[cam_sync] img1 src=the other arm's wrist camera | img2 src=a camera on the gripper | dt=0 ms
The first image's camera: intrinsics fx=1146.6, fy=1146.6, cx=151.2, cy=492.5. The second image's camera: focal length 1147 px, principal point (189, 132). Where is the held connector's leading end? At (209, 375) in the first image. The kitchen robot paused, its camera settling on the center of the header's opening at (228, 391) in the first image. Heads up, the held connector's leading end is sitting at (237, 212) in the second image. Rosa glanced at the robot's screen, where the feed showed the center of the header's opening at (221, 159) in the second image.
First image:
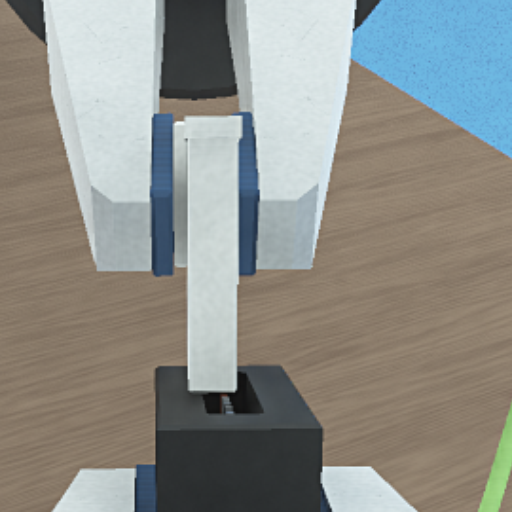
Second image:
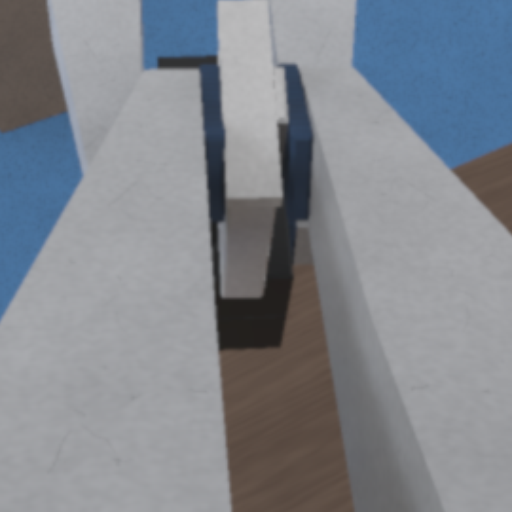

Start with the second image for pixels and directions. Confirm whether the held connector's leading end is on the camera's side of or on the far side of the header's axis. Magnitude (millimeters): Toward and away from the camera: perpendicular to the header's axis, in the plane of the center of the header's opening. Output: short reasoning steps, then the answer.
The second image: leading end at (237, 212), header at (221, 159)
The first image: leading end at (209, 375), header at (228, 391)
Let g be the gap along the axis, d the offset away from the second image's camera, and s the offset to the right in the second image
s ≈ 2.5 mm
In the second image it looks -6.5 mm out along the axis: 0.51 g + 0.86 d - 0.01 s = -6.5
In the first image it looks 1.8 mm out along the axis: 0.98 g - 0.19 d + 0.01 s = 1.8
Solving: g = 0.3 mm, d = -7.7 mm
Final answer: camera's side, 7.7 mm
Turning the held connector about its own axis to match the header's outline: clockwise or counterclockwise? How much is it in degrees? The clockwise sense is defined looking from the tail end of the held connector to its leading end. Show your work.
Across its leading end, its midline runs from (217, 213) to (257, 212)
Matched to the header, that would run from (217, 213) to (257, 211)
So it's rolled about 1° clockwise
Final answer: counterclockwise, 1°
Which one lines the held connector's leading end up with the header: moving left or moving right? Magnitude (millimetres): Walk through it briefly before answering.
Leading end at (237, 212), header at (221, 159)
Gap along the axis ≈ 0.3 mm
Pushed straight in, it lands at (237, 213)
Its miss has a component of 19.6 px right
Scale that way ≈ 7.9 px/mm
Offset = 19.6 / 7.9 = 2.5 mm
Final answer: left, 2.5 mm
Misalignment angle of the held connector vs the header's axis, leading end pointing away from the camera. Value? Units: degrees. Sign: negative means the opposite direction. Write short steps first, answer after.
If it were straight, the held connector would be seen about 28° from end-on
It's seen about 27° from end-on
Its tail end leans 28 - 27 = 1° towards the camera, so its leading end points away from the camera
Final answer: 1
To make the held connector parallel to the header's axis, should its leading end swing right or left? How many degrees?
0°
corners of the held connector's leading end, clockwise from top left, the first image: (186, 360), (227, 360), (237, 393), (188, 393)
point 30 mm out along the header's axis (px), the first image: (230, 95)
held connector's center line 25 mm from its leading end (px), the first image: (209, 146)
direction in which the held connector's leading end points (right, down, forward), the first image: [0.01, 0.97, 0.26]
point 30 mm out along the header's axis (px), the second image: (228, 17)
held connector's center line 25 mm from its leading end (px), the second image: (247, 105)
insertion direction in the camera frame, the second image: [0.00, 0.53, 0.85]
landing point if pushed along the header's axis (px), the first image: (209, 378)
